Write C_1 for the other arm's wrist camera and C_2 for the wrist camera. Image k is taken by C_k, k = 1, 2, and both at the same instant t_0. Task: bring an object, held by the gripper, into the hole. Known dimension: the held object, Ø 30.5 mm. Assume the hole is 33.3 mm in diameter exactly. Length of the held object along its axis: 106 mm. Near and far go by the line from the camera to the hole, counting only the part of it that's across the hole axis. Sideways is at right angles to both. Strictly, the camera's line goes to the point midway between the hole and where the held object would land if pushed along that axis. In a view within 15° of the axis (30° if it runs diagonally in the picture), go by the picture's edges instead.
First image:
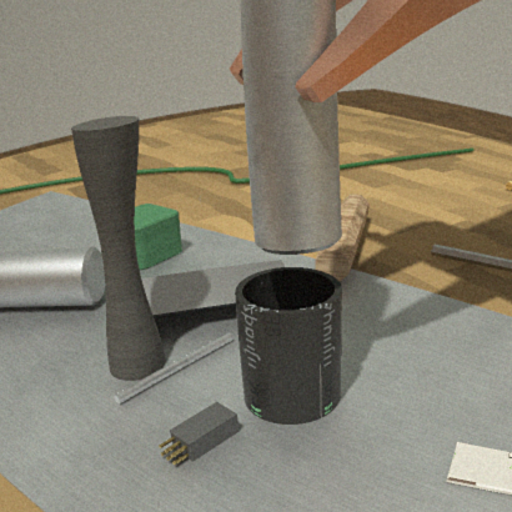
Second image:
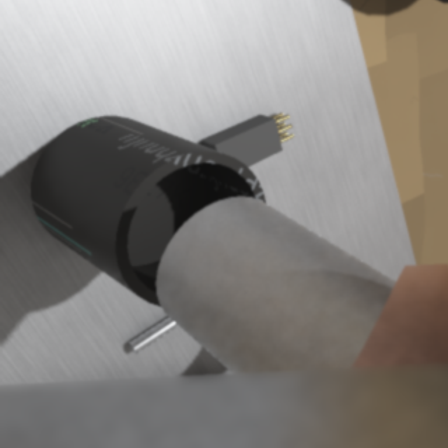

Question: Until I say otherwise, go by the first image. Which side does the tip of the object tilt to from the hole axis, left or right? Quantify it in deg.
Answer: right, 3°
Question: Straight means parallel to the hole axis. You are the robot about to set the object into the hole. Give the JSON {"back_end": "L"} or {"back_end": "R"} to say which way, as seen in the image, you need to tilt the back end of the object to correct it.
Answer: {"back_end": "R"}
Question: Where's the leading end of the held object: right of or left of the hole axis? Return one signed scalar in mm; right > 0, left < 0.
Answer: 4
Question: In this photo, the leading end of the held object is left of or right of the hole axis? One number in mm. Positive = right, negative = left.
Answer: 4
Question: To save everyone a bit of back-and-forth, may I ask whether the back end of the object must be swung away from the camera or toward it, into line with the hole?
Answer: Toward
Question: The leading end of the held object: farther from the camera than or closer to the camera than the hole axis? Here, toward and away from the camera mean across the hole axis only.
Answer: farther
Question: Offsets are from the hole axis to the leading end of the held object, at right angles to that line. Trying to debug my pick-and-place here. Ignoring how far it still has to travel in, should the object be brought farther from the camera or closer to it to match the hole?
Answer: Closer
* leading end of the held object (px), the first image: [298, 243]
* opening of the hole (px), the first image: [288, 288]
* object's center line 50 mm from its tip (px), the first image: [290, 99]
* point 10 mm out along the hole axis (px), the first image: [288, 263]
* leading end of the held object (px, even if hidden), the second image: [219, 259]
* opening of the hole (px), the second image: [198, 231]
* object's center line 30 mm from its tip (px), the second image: [309, 323]
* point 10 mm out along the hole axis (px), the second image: [222, 243]
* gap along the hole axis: 16 mm
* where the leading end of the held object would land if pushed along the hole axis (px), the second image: [180, 237]
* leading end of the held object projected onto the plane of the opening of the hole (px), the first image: [299, 285]
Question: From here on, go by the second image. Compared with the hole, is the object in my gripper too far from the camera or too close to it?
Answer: It's too close to the camera.
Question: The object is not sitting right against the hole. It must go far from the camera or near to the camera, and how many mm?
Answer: Far from the camera, by 3 mm.
